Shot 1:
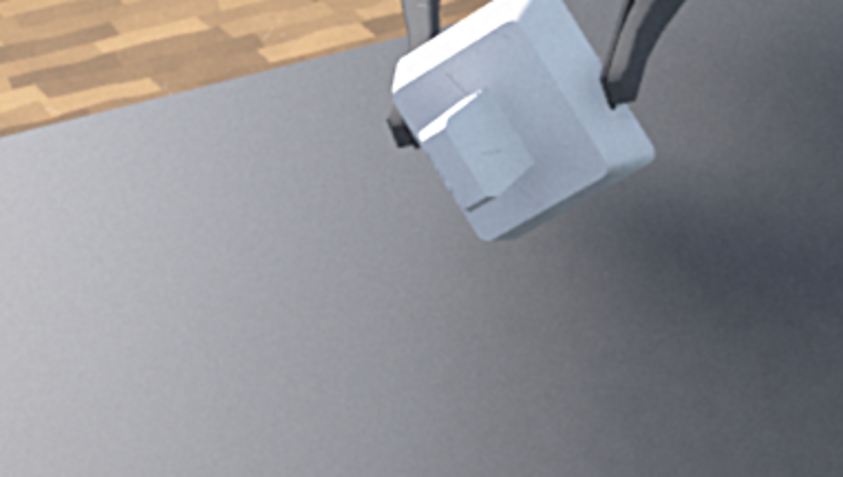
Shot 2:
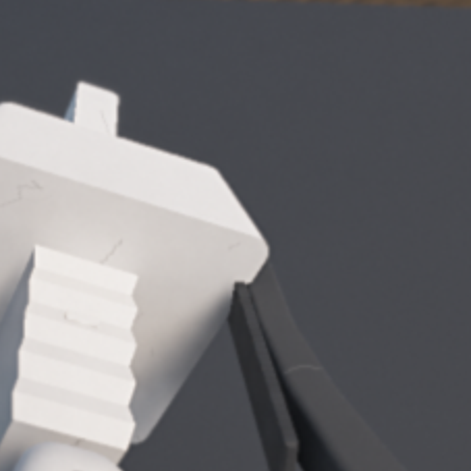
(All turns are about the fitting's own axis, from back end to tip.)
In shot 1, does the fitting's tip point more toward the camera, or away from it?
toward
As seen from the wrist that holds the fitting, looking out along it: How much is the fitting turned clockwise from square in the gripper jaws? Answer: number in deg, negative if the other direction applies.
19
